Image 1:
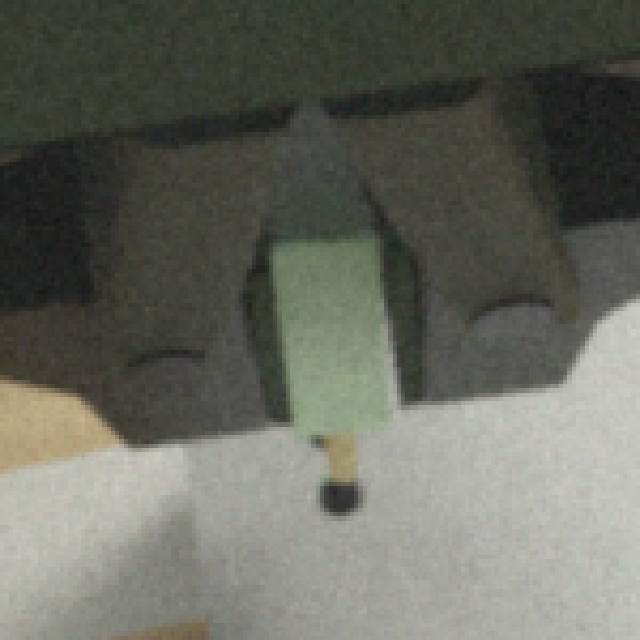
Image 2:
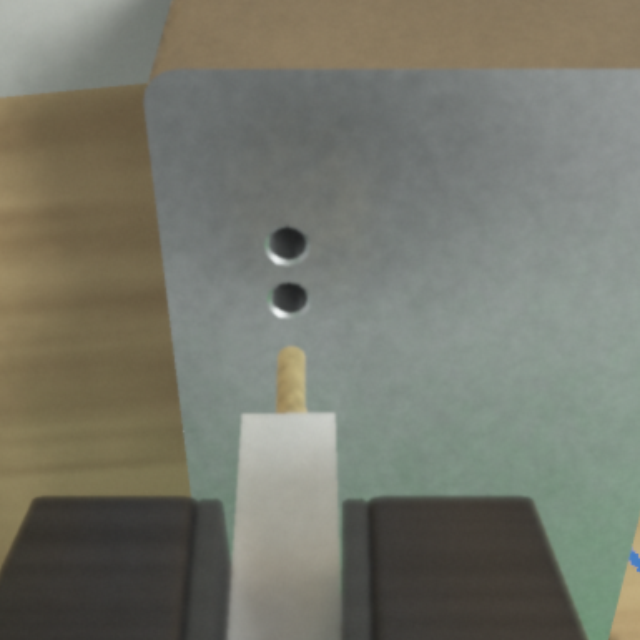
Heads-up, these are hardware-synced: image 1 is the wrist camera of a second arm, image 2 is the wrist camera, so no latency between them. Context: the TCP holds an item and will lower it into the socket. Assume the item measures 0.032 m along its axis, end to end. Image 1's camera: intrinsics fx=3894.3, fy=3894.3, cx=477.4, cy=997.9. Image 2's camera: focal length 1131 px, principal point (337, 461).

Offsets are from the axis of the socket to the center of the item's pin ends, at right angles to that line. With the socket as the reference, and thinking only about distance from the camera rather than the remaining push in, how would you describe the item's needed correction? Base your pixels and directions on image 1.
Further from the camera
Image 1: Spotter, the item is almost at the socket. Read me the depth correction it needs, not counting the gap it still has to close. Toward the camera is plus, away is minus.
-4 mm
